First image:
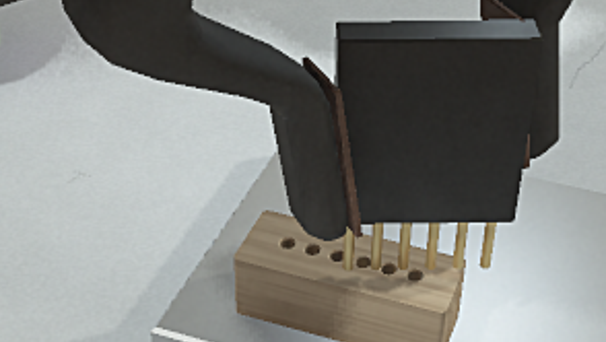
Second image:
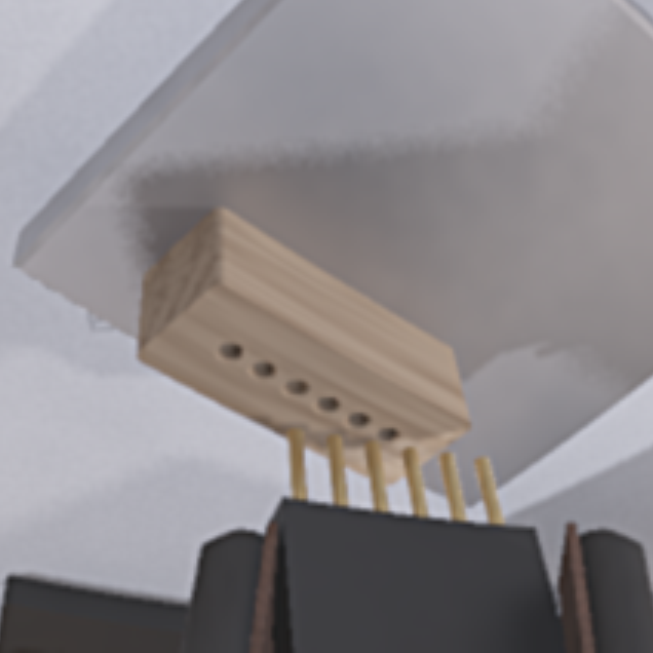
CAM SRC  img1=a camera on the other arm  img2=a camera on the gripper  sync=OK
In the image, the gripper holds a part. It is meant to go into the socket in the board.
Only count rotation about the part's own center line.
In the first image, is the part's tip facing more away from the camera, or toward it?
Away
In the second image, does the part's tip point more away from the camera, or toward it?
Away
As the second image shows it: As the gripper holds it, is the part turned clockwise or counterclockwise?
Clockwise
